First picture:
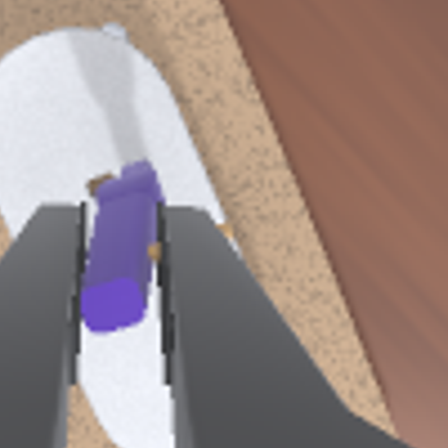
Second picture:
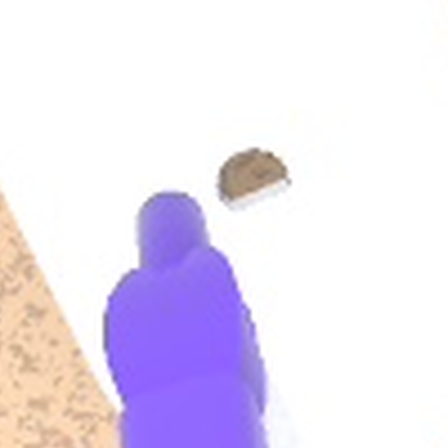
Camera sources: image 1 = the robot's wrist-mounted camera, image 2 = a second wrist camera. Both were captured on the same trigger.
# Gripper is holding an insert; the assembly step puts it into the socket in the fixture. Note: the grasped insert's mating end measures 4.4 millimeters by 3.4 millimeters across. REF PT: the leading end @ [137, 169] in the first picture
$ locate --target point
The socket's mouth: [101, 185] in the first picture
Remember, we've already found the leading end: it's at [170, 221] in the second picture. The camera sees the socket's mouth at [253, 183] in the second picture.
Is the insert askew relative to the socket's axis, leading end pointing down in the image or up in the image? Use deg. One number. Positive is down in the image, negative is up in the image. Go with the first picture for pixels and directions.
0
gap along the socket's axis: 0.2 mm
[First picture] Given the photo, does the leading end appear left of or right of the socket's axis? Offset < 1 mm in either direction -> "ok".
right
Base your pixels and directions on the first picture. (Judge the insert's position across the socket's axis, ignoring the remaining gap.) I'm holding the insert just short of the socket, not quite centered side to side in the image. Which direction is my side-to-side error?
Rightward.
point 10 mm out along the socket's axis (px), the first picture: [97, 200]
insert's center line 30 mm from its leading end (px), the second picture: [191, 424]
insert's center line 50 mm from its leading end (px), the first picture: [120, 263]
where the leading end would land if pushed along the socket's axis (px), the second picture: [170, 220]
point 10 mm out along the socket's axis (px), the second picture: [264, 241]
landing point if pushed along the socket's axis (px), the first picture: [137, 169]
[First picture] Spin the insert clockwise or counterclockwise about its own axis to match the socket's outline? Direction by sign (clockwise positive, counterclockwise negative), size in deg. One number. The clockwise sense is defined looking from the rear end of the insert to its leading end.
-6
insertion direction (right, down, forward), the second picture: [-0.02, -0.40, 0.91]
